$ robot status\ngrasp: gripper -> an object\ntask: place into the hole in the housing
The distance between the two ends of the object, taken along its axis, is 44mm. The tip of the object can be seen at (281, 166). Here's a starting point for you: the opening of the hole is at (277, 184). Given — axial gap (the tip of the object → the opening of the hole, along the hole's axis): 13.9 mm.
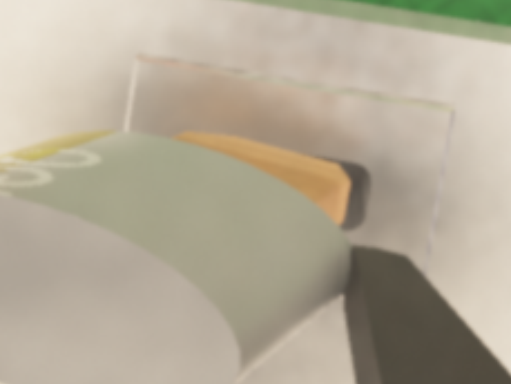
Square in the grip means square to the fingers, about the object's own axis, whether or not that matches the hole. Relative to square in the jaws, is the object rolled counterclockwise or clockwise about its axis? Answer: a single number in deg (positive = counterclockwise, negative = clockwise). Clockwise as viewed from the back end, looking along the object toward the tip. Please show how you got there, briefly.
Across its tip, its midline runs from (278, 183) to (284, 149)
Square in the fingers, that would run from (279, 184) to (284, 149)
So it's rolled about 2° clockwise
So: -2
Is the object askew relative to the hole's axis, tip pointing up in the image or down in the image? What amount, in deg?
2° up
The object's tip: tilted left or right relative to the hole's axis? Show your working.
Tip at (281, 166)
30 mm back along its center line: (131, 245)
If it were straight, that would be at (263, 237)
The difference has a component of 134.8 px left
At about 14.0 px/mm, that's 134.8 / 14.0 = 9.6 mm
Its back end leans asin(9.6 / 30) = 19° that way, so its tip points right
So: Right
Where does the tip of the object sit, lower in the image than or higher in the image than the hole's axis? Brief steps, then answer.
Tip at (281, 166), hole at (277, 184)
Gap along the axis ≈ 13.9 mm
Pushed straight in, it lands at (287, 143)
Its miss has a component of 41.1 px up in the image
Scale that way ≈ 9.96 px/mm
Offset = 41.1 / 9.96 = 4.1 mm
So: Higher
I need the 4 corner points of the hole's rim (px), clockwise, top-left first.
(192, 135), (374, 166), (363, 234), (182, 203)
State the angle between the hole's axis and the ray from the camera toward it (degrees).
10
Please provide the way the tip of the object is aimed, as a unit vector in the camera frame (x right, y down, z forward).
[0.40, -0.13, 0.91]
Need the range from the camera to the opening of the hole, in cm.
15.1 cm
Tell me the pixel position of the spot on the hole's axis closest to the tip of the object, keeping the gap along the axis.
(270, 211)
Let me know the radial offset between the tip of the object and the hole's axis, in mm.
4.2
